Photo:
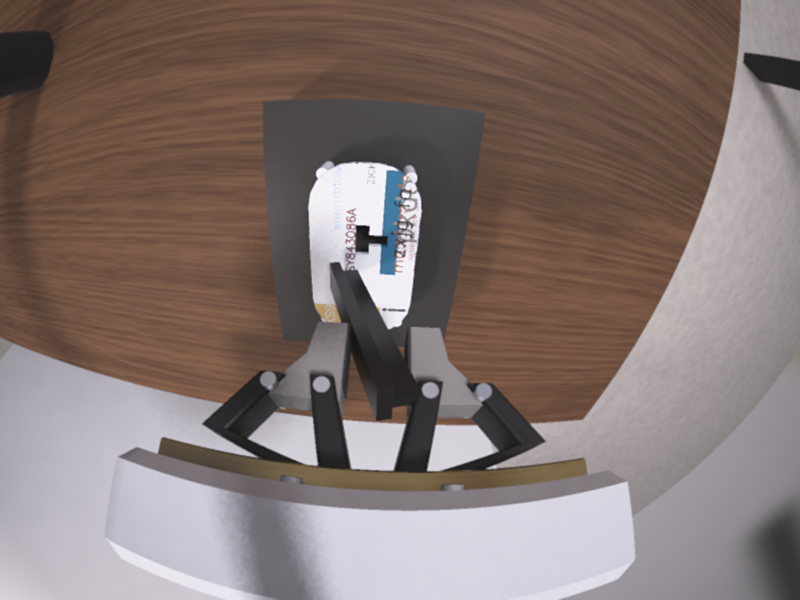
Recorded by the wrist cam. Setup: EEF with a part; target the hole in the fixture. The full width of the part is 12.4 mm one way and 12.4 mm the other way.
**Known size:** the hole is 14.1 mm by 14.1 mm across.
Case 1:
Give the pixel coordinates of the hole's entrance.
(371, 240)

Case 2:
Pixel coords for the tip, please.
(343, 274)

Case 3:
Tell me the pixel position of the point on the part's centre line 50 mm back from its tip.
(372, 342)

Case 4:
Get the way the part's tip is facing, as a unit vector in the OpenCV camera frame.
[-0.33, -0.50, 0.80]

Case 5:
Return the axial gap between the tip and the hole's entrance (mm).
5.1 mm

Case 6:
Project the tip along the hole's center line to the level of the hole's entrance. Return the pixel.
(344, 268)

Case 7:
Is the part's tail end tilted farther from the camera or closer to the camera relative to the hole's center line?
Closer

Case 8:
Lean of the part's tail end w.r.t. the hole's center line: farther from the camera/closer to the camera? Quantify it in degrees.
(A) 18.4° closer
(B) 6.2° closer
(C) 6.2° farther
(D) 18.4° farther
B

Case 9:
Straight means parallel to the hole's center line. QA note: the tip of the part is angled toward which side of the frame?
Left

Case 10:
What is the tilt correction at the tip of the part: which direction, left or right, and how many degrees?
Right, 16.3°

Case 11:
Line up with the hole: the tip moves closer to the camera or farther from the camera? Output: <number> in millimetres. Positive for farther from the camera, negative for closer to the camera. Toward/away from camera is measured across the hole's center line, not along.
-16.1

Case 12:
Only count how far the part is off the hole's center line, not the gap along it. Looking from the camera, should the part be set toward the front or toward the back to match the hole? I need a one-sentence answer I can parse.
It should be set toward the front.

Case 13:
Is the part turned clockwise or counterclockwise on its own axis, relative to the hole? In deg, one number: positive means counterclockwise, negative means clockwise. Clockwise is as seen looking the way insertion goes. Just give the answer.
-0.3
